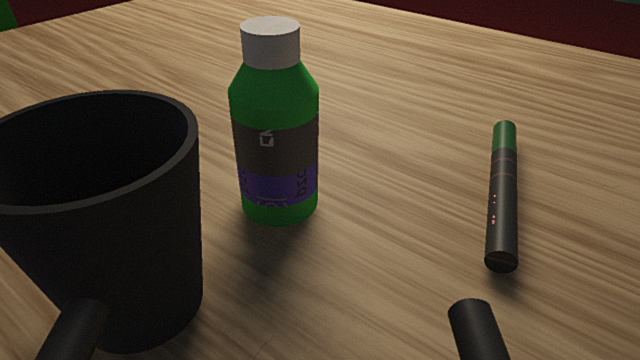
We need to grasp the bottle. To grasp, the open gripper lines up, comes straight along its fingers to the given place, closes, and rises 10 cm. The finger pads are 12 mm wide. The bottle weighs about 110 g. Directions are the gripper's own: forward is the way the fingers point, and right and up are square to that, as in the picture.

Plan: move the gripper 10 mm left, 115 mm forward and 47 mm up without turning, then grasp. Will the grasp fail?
Yes
